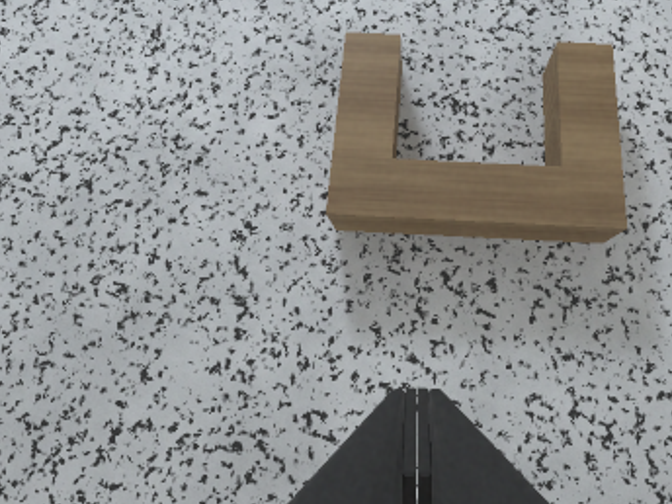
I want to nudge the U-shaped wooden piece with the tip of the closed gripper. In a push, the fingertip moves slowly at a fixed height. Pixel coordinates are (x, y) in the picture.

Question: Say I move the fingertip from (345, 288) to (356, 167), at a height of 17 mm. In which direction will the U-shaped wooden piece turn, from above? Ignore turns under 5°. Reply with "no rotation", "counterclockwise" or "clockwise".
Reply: clockwise
